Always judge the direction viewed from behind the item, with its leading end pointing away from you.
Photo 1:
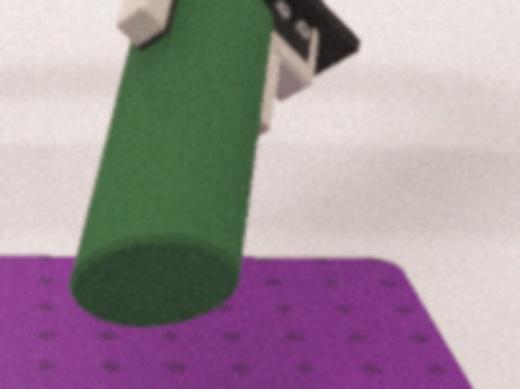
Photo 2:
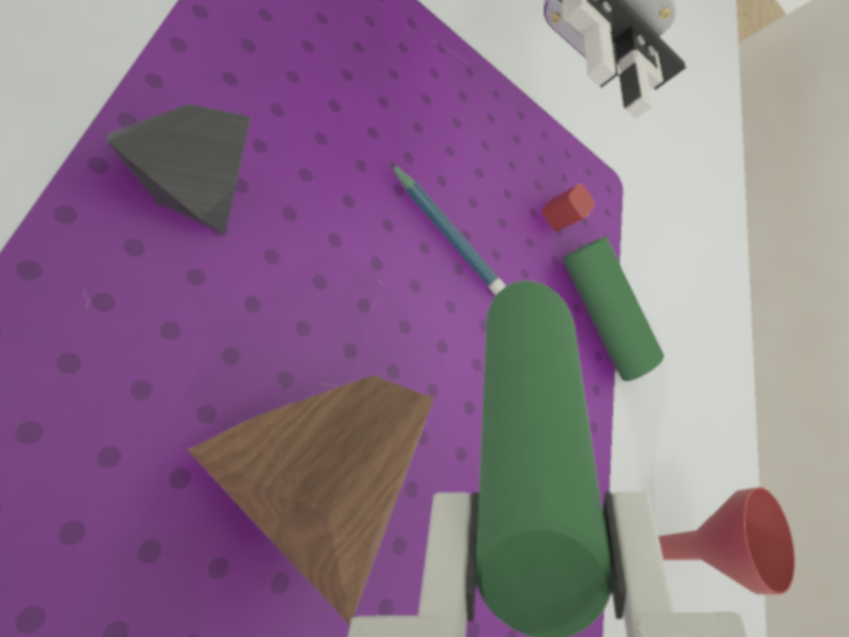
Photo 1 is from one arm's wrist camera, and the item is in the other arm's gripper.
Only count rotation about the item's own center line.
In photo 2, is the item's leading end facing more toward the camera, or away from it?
away
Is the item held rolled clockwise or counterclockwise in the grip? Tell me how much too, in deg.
11 degrees counterclockwise
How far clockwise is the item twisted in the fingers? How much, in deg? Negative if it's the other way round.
-11
